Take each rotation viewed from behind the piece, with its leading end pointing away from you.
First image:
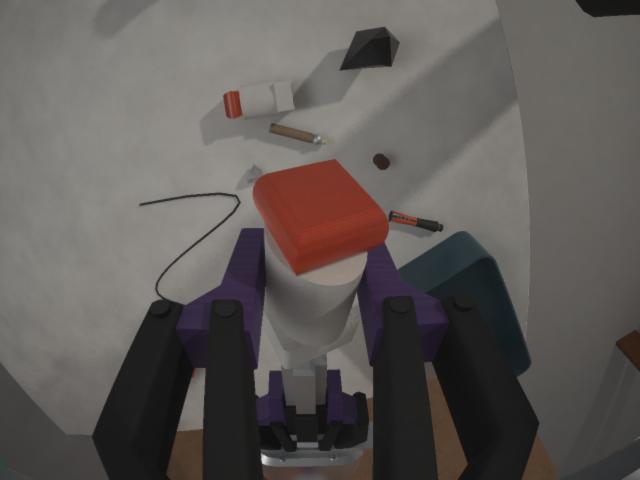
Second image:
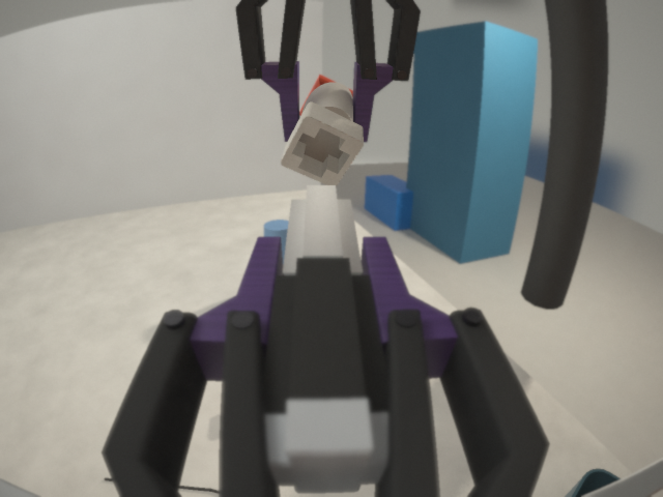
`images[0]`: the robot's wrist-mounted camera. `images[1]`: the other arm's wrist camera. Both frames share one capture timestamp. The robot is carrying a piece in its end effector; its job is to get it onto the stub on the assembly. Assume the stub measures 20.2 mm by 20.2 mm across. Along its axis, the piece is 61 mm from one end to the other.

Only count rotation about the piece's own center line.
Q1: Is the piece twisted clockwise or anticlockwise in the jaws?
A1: anticlockwise

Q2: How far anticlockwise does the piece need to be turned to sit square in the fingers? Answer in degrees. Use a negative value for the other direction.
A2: -26
